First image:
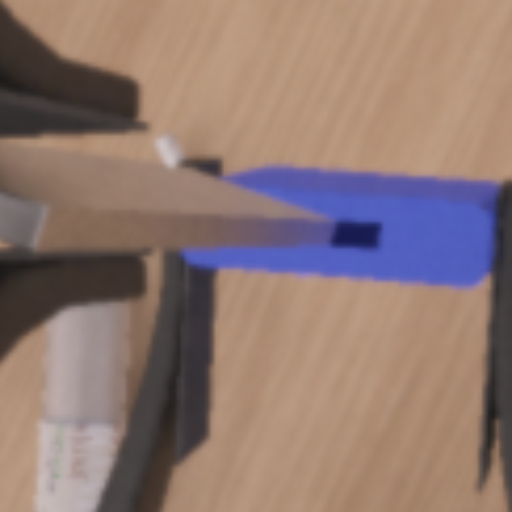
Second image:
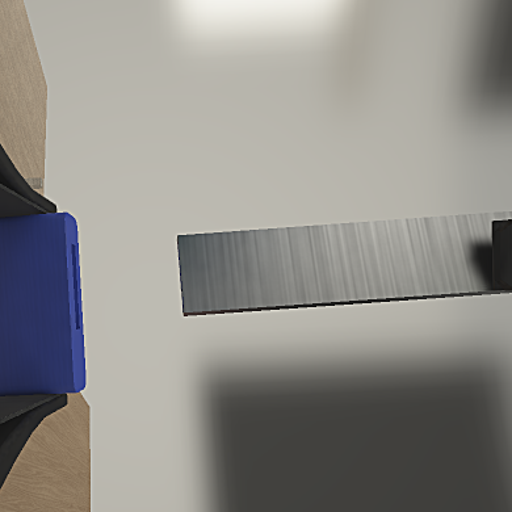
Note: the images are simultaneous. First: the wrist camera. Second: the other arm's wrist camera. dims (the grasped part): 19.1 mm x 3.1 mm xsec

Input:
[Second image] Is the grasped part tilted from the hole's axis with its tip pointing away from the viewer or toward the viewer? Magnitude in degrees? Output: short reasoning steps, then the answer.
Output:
Tip at (179, 275)
50 mm back along its center line: (392, 260)
If it were straight, that would be at (400, 260)
The difference has a component of 6.9 px away from the viewer
At about 1.46 px/mm, that's 6.9 / 1.46 = 4.7 mm
Its rear end leans asin(4.7 / 50) = 5° that way, so its tip points toward the viewer
So: 5 degrees toward
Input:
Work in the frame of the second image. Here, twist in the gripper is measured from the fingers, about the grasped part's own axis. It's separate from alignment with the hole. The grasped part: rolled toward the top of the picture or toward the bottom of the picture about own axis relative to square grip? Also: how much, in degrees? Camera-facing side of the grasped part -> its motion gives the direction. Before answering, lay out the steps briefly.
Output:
Across its tip, its midline runs from (176, 237) to (183, 314)
Square in the fingers, that would run from (177, 234) to (182, 315)
So it's rolled about 21° toward the top of the picture
So: 21 degrees up
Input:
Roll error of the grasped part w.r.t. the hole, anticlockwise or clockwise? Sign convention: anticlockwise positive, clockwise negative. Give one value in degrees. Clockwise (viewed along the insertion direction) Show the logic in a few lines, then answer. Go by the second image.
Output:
Across its tip, its midline runs from (176, 237) to (183, 314)
Matched to the hole, that would run from (177, 235) to (182, 316)
So it's rolled about 15° clockwise
So: -15
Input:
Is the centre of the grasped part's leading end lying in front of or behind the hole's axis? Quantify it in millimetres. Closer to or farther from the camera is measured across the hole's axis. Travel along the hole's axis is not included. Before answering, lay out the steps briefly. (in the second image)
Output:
The second image: tip at (179, 275), hole at (75, 286)
The first image: tip at (257, 206), hole at (306, 231)
Let g be the gap along the axis, d the offset away from the second image's camera, and s the offset downward in the second image
s ≈ -1.0 mm
In the second image it looks 24.4 mm out along the axis: 0.97 g + 0.24 d = 24.4
In the first image it looks -5.1 mm across the axis (down is positive): -0.91 d + 0.41 s = -5.1
Solving: g = 23.9 mm, d = 5.2 mm
So: 5.2 mm behind
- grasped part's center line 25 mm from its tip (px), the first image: (200, 202)
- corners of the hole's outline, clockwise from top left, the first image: (233, 212), (381, 223), (379, 250), (232, 238)
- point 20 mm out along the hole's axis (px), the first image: (273, 246)
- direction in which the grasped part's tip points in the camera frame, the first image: [0.12, 0.00, 0.99]
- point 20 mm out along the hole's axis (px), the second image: (161, 281)
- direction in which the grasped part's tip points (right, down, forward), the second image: [-1.00, 0.07, 0.01]
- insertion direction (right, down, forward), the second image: [-0.99, 0.06, 0.10]
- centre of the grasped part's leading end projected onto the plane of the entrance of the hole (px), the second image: (80, 282)
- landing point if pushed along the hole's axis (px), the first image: (298, 192)
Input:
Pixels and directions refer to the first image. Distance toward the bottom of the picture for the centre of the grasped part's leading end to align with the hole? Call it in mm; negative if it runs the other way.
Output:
+5.1
